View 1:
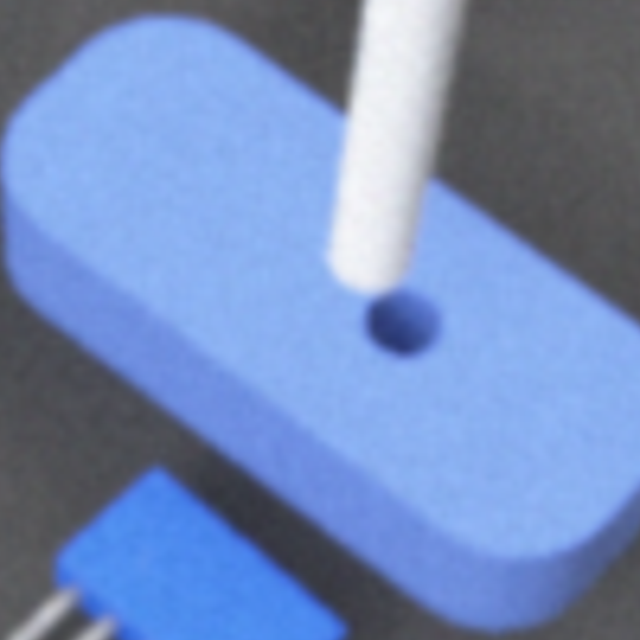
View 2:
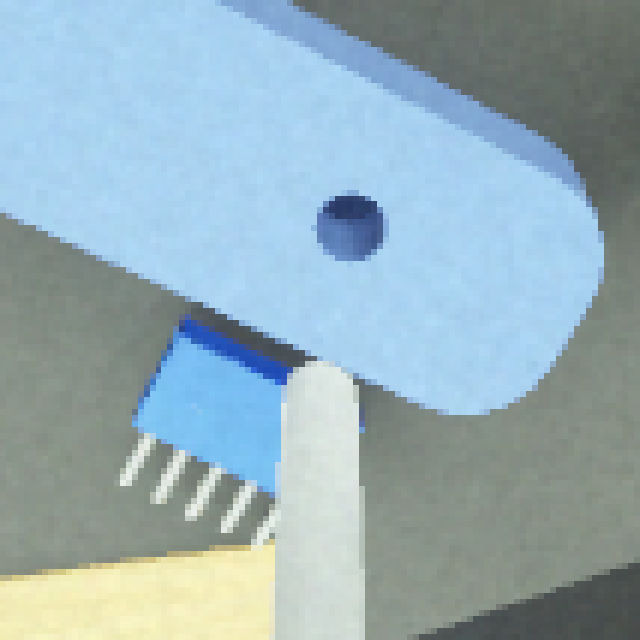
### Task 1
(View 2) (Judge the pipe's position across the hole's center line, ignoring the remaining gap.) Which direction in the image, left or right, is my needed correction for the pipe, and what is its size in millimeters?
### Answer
Right, 3.6 mm
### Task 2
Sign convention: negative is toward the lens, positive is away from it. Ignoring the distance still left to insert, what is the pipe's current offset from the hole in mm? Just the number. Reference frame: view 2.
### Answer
9.3
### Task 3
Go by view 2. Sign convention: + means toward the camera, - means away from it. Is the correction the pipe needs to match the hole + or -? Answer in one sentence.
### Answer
The correction is +.
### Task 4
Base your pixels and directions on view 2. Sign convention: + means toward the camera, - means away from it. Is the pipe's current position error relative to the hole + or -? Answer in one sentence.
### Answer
The error is -.
